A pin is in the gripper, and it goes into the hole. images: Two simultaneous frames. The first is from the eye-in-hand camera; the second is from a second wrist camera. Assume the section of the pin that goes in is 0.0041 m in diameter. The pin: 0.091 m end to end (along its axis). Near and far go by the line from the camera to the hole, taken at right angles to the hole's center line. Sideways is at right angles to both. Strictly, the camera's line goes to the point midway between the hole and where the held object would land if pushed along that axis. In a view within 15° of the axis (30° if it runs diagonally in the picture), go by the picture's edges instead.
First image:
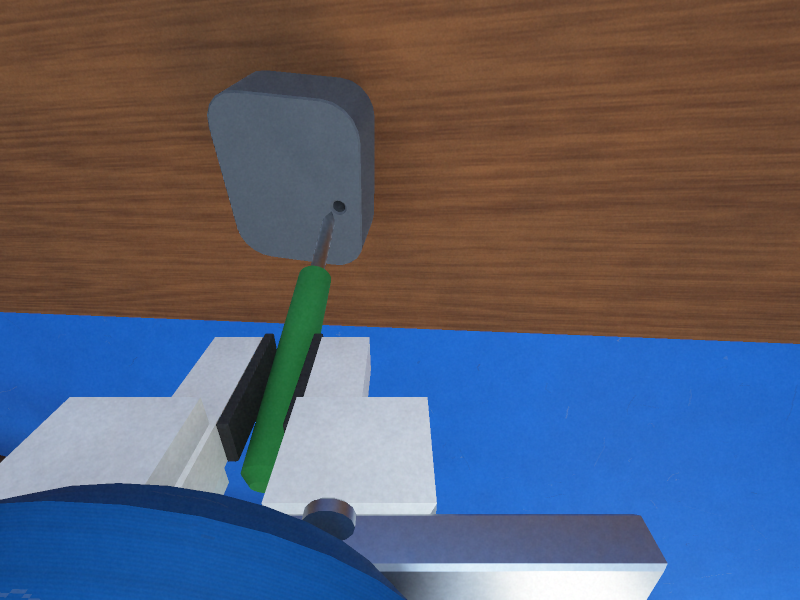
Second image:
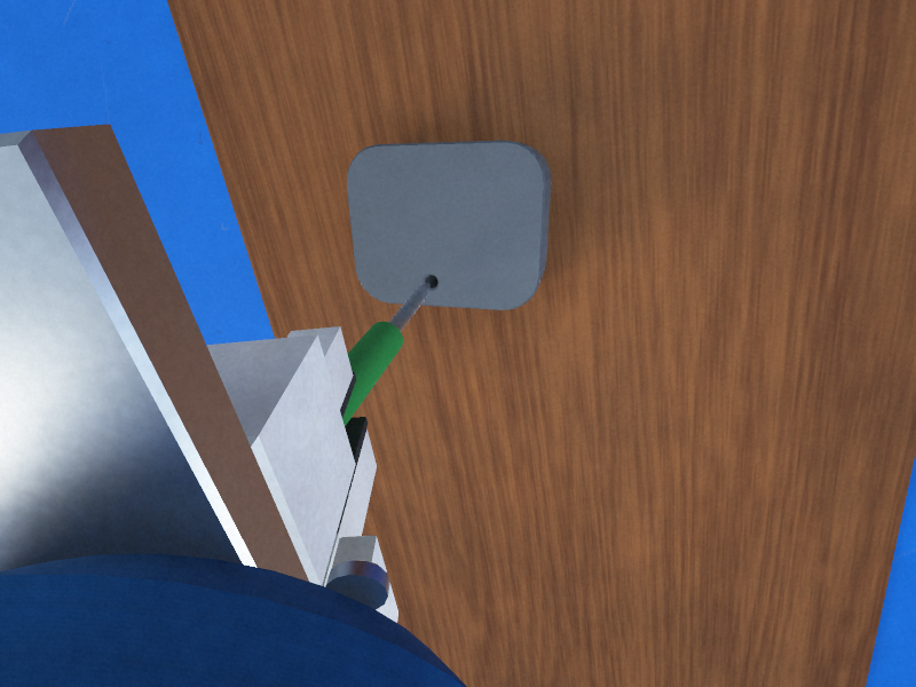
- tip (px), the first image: (331, 212)
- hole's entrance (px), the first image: (338, 207)
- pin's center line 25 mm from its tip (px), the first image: (320, 256)
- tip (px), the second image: (429, 283)
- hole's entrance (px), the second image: (430, 282)
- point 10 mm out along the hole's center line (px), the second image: (420, 289)
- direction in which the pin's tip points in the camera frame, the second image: [0.25, -0.49, 0.83]
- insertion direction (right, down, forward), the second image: [0.26, -0.36, 0.90]
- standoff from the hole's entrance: 0.57 cm
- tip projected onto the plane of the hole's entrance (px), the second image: (434, 279)
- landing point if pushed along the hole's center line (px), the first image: (335, 203)

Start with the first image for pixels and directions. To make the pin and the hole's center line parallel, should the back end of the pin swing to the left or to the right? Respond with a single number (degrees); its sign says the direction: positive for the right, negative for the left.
-7

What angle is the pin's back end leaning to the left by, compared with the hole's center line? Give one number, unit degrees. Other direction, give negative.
-7

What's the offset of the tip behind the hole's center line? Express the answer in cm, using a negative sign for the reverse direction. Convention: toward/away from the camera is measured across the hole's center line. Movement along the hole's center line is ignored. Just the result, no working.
-0.08

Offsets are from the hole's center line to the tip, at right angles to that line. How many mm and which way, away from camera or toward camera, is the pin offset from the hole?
0.8 mm toward the camera.

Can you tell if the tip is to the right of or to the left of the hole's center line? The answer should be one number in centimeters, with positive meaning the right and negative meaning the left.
-0.15

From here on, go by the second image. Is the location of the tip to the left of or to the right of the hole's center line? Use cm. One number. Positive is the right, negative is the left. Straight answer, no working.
0.13

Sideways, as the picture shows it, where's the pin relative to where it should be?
Too far right
